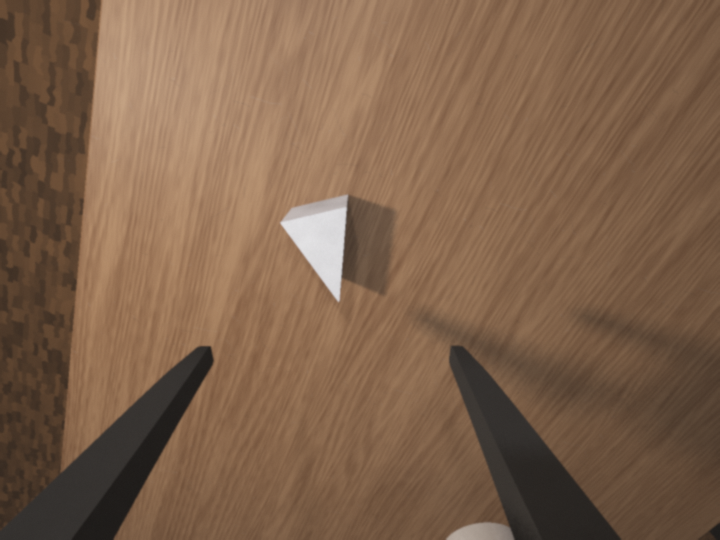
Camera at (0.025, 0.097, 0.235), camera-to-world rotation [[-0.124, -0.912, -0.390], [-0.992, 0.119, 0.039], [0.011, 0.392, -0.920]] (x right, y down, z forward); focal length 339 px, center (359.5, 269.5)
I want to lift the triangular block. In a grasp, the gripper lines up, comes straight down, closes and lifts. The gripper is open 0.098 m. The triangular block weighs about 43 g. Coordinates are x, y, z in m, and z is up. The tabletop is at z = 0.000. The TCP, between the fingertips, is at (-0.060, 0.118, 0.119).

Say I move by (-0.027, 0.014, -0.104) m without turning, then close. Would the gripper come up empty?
Yes.

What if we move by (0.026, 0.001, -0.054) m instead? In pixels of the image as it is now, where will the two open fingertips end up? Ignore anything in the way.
(236, 249) and (421, 249)

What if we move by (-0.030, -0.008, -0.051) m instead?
(275, 339) and (442, 339)

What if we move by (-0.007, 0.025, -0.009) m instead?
(170, 359) and (389, 358)

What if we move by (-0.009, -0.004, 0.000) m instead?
(227, 368) and (459, 368)

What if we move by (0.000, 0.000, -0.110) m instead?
(272, 257) and (410, 257)

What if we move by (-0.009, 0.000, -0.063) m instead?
(258, 299) and (423, 299)

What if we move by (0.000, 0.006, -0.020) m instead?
(215, 328) and (425, 328)

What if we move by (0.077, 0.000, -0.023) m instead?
(177, 153) and (430, 155)
